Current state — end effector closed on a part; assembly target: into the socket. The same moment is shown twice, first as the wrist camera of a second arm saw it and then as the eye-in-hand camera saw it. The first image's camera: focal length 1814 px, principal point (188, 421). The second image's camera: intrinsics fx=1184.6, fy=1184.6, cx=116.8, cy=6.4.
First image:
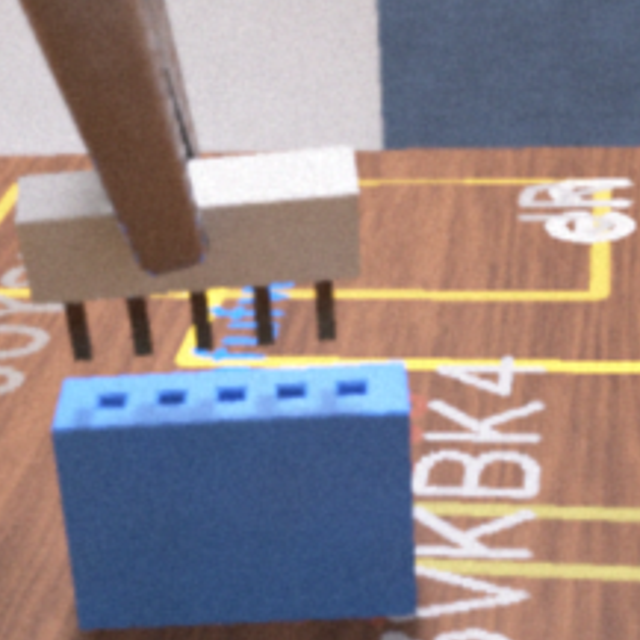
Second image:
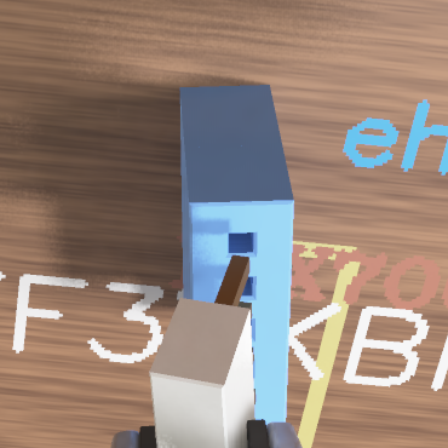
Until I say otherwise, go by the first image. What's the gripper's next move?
Swing the part's back end 18° farther from the camera, pivoting on its leading end. Twist it 3° clockwise, as seen from its back end. Move the part 2.8 mm right. Then guide it straight in.
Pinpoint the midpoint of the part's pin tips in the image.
(204, 344)
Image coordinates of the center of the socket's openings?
(230, 394)
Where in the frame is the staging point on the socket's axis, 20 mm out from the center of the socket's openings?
(218, 255)
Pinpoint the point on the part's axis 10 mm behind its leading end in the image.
(197, 288)
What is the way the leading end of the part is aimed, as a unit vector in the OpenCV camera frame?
[0.09, 0.69, 0.72]
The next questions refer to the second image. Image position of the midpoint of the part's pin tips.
(245, 351)
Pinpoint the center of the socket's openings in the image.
(240, 330)
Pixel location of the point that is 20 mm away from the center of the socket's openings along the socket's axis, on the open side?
(253, 435)
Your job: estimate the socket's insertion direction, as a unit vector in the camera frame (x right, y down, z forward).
[0.01, -0.46, 0.89]
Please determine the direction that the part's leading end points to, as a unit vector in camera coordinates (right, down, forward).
[0.32, -0.45, 0.83]
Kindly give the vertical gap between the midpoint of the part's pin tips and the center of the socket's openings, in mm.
7.4 mm
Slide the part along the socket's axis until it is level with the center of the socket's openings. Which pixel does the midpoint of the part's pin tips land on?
(241, 315)
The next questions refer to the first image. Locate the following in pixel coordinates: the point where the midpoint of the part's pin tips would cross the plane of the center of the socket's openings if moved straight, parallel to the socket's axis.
(209, 394)
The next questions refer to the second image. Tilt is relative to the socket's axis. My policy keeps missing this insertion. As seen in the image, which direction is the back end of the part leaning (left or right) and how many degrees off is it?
Left, 18 degrees
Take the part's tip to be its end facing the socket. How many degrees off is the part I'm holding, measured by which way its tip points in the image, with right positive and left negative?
18°
